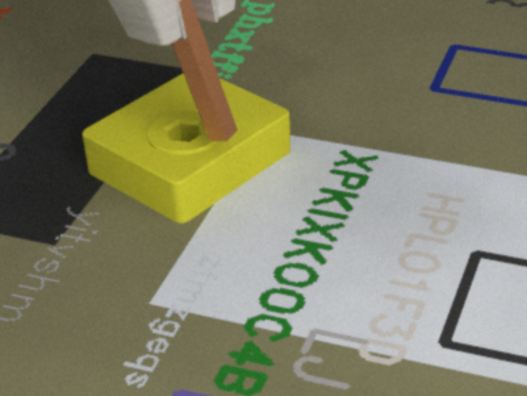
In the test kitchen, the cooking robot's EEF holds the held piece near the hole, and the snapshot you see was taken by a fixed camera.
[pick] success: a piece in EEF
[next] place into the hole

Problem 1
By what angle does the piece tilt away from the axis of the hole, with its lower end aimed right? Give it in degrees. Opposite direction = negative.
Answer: 12

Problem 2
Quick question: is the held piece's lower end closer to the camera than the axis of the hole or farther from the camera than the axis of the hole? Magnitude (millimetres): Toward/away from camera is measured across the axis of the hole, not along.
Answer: 11 mm closer

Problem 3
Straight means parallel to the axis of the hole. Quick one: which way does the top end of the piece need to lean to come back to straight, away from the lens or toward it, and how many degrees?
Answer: Away from the lens, 9°

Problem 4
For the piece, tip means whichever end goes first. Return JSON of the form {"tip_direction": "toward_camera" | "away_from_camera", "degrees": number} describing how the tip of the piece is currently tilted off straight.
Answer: {"tip_direction": "away_from_camera", "degrees": 9}
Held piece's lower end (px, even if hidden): [222, 132]
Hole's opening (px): [183, 130]
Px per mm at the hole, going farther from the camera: 2.0
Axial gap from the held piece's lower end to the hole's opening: 6 mm
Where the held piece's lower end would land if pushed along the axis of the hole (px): [223, 149]
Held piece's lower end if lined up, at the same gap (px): [182, 113]
